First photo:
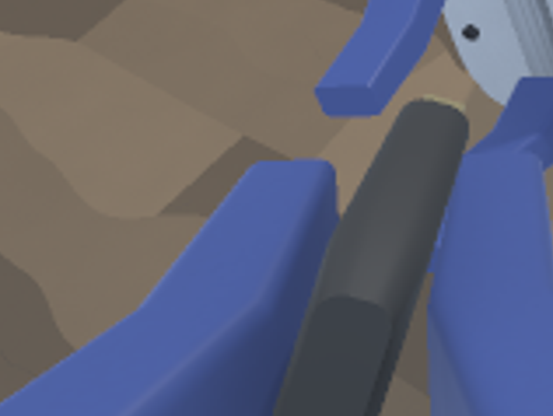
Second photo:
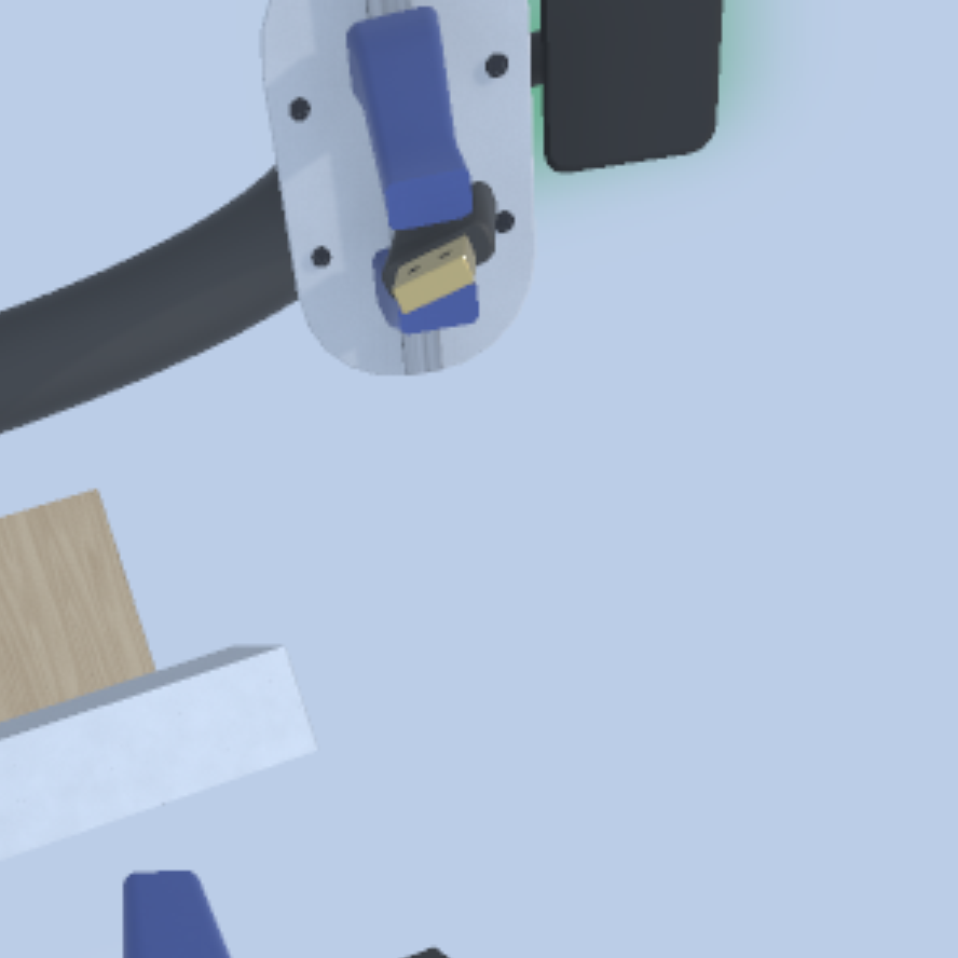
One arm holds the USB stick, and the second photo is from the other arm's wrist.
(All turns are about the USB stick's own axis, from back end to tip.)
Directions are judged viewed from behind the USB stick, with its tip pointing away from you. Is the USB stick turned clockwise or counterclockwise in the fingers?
Clockwise
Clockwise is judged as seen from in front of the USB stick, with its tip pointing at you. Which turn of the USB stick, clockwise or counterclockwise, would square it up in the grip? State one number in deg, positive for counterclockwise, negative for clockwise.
-18
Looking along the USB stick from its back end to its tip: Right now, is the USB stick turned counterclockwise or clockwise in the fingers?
Clockwise
